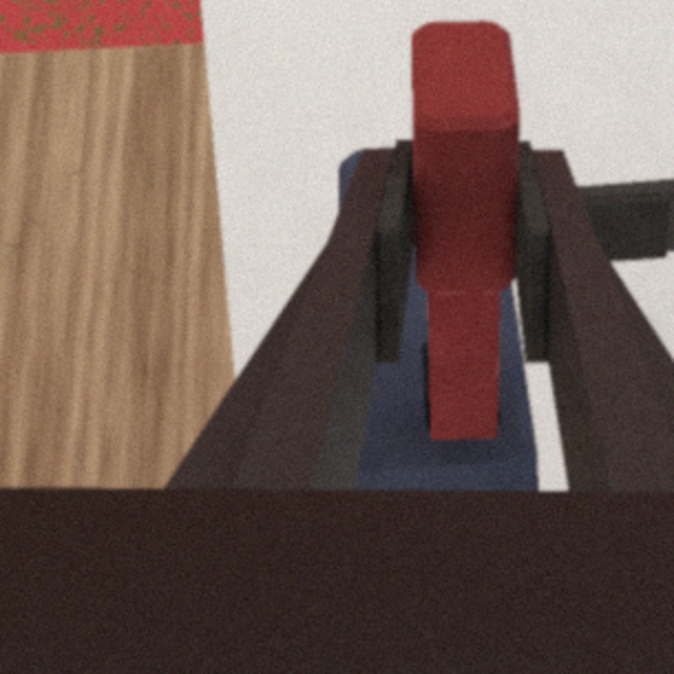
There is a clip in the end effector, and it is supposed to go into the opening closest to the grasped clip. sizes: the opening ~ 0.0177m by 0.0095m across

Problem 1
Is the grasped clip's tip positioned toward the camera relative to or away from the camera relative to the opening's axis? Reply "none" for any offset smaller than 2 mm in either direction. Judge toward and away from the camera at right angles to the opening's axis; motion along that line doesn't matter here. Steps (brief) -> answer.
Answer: Tip at (461, 394), opening at (460, 382)
Gap along the axis ≈ 3.2 mm
Pushed straight in, it lands at (463, 413)
Its miss has a component of 30.7 px toward the camera
Scale that way ≈ 5.51 px/mm
Offset = 30.7 / 5.51 = 5.6 mm
So: Toward

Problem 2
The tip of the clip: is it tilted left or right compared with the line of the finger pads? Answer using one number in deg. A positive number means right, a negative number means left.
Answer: 0

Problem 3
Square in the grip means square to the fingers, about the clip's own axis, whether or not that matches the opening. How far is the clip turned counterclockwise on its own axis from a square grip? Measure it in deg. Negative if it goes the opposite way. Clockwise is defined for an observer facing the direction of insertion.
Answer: 3

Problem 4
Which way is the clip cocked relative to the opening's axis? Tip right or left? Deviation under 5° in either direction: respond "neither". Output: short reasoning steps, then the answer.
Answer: Tip at (461, 394)
30 mm back along its center line: (462, 206)
If it were straight, that would be at (448, 199)
The difference has a component of 13.4 px right
At about 8.89 px/mm, that's 13.4 / 8.89 = 1.5 mm
Its rear end leans asin(1.5 / 30) = 3° that way, so its tip points left
So: neither

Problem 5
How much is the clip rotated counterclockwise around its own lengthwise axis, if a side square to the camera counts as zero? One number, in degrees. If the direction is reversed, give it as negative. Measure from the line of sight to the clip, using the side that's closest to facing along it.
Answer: 3

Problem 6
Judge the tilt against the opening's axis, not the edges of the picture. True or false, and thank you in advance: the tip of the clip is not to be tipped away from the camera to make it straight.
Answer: True

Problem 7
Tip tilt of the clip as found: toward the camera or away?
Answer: As found, the tip is tilted 3° away from the camera.
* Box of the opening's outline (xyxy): [420, 334, 503, 435]
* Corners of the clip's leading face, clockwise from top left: (428, 354), (490, 352), (497, 438), (431, 439)
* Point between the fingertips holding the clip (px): (463, 192)
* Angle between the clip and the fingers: 65°
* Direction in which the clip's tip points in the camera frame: [0.00, 0.81, 0.59]
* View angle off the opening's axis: 47°
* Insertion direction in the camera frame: [0.05, 0.83, 0.55]
